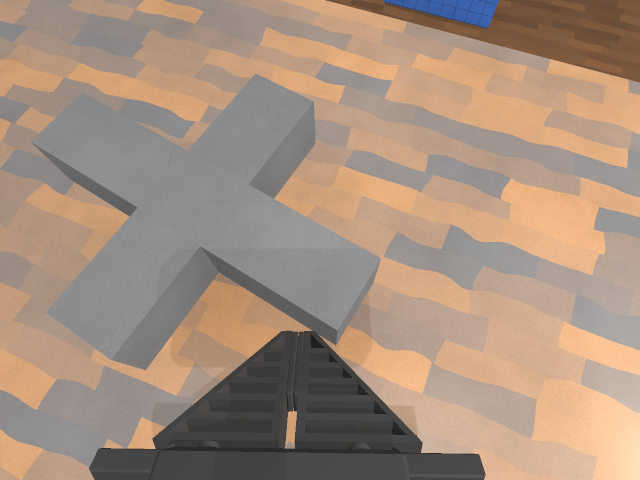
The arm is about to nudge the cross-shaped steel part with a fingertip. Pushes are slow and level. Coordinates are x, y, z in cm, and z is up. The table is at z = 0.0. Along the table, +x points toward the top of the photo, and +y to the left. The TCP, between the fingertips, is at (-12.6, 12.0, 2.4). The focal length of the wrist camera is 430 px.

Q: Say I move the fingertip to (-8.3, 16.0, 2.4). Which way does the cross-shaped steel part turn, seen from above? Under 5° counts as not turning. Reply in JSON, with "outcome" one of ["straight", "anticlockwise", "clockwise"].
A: {"outcome": "straight"}

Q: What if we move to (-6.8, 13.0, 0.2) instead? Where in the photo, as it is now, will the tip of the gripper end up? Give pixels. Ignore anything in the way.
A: (281, 214)
